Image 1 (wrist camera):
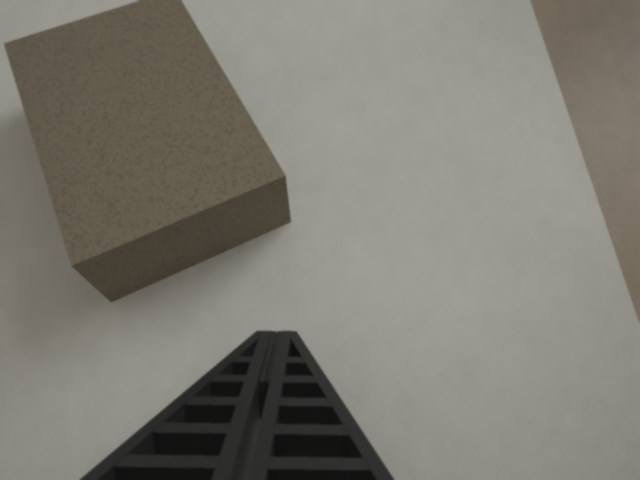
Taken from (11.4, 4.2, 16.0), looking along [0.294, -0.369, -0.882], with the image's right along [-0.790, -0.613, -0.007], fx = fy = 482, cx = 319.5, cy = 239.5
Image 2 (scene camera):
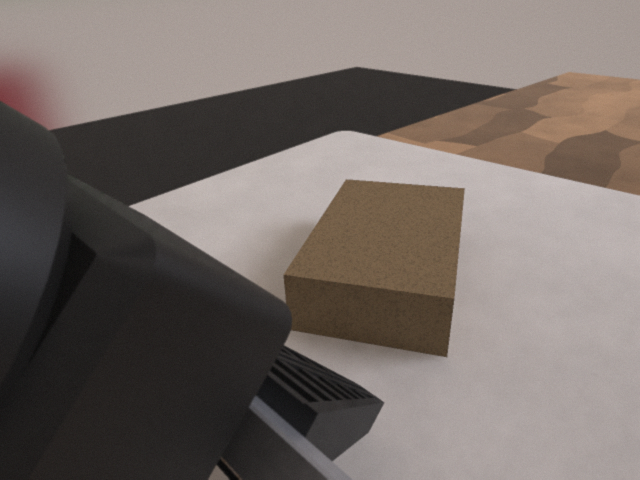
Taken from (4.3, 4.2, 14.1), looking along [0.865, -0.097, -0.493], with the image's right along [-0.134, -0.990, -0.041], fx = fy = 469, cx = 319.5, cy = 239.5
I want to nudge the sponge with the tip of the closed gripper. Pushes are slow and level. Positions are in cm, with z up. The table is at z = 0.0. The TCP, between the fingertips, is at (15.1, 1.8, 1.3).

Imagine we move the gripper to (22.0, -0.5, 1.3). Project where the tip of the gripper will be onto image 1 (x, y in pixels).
(174, 182)

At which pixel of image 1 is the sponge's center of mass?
(145, 131)

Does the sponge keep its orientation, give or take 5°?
Yes

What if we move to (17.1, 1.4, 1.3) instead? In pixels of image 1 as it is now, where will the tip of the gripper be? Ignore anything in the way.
(237, 299)

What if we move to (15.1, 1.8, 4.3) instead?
(266, 314)

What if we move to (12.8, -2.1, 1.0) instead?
(406, 296)
